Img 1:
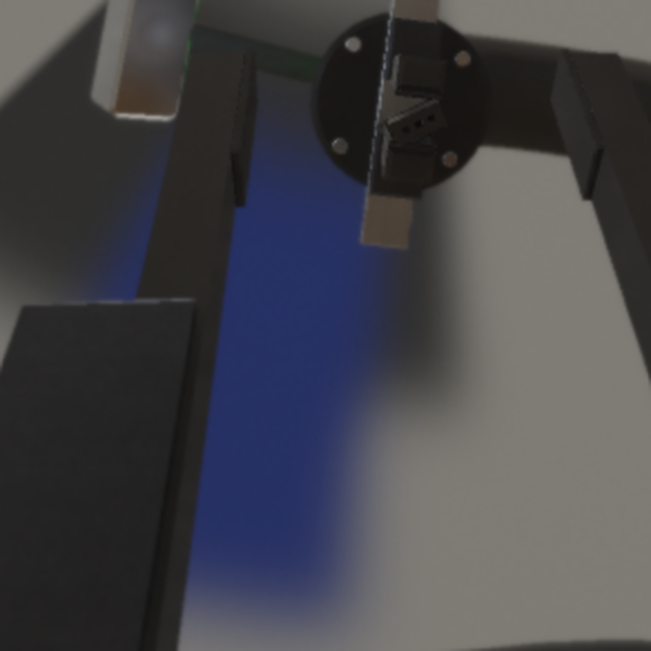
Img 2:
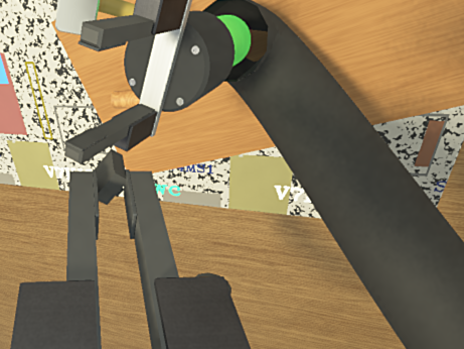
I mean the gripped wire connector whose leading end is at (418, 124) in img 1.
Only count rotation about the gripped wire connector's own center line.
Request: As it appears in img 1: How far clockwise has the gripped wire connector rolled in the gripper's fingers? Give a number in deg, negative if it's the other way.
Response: -32

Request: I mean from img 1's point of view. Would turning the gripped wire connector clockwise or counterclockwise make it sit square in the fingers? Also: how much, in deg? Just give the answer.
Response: 32 deg clockwise
